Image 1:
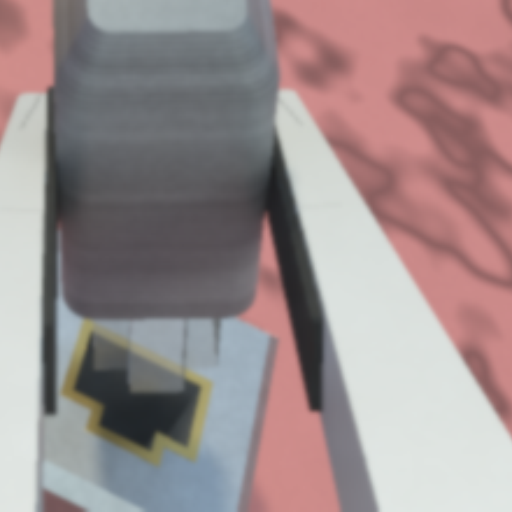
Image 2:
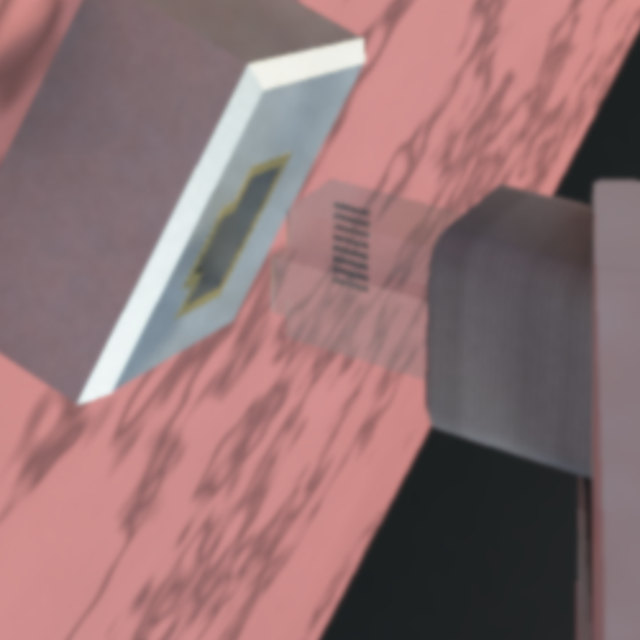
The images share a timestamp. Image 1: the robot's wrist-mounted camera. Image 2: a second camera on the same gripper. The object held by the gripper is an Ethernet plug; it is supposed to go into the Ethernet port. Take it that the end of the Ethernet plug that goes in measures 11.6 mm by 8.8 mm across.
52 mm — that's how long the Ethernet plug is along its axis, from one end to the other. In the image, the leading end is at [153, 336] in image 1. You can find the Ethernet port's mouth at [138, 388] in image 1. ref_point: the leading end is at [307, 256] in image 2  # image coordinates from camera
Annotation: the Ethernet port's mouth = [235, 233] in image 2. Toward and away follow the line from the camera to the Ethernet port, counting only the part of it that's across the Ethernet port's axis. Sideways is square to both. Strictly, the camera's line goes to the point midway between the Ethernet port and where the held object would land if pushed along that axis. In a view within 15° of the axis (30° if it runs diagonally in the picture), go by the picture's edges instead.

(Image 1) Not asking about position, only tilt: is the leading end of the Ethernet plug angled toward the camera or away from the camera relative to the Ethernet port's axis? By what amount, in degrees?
Away, 17 deg
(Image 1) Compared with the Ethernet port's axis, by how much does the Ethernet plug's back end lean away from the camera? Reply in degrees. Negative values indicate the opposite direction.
-17
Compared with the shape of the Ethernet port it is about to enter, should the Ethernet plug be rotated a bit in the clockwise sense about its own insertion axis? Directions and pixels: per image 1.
Yes
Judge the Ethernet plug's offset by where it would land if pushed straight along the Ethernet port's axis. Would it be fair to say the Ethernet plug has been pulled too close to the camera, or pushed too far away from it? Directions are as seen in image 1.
pushed
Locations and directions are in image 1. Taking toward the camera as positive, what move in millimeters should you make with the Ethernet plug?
1 mm
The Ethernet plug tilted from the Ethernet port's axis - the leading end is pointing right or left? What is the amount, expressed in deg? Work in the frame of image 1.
Right, 14 deg
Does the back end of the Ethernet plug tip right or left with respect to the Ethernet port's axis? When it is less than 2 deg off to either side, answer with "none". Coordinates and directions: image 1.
Left
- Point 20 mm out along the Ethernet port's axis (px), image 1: [218, 266]
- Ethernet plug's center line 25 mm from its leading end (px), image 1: [158, 189]
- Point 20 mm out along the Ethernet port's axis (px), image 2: [437, 358]
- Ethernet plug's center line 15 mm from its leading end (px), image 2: [464, 301]
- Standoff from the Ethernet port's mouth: 6 mm
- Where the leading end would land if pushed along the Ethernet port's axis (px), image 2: [246, 219]
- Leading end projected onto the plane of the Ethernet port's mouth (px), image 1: [130, 372]
